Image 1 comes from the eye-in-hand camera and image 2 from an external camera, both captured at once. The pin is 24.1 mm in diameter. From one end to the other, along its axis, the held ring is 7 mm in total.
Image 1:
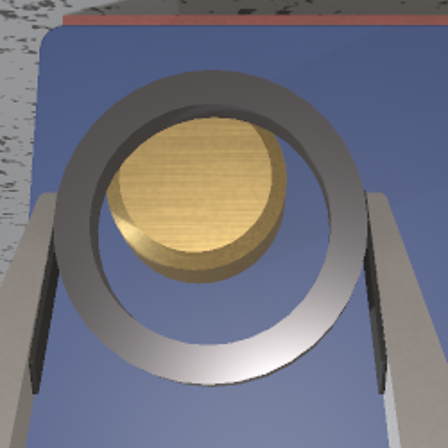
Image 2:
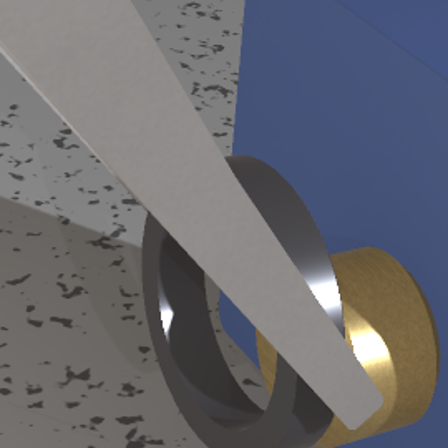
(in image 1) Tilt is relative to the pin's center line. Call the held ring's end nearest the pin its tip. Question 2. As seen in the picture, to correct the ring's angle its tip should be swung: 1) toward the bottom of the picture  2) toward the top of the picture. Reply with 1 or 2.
1
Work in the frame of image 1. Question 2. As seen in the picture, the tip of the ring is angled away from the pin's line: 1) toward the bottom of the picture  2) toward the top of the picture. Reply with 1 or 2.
2
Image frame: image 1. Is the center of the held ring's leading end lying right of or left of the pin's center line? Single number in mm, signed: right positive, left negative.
3
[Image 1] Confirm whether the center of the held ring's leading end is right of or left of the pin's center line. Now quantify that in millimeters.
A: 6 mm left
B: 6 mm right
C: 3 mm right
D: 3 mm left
C
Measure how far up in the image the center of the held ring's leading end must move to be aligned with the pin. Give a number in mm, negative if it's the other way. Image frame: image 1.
8
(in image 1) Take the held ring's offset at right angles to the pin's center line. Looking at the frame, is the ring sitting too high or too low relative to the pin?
Too low
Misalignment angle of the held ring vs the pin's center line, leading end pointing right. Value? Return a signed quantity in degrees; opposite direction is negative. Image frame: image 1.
1
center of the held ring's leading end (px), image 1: (213, 230)
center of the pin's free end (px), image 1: (195, 175)
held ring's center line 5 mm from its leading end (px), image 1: (210, 223)
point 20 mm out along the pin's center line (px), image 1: (187, 135)
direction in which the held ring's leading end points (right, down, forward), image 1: [0.04, 0.32, 0.95]
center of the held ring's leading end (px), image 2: (262, 303)
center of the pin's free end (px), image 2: (294, 359)
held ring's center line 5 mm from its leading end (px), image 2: (227, 311)
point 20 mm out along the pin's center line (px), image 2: (154, 396)
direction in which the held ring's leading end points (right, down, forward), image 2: [0.83, -0.15, 0.54]
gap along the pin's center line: 4 mm
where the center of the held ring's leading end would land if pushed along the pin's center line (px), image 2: (290, 296)
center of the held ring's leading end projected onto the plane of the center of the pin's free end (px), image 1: (214, 236)
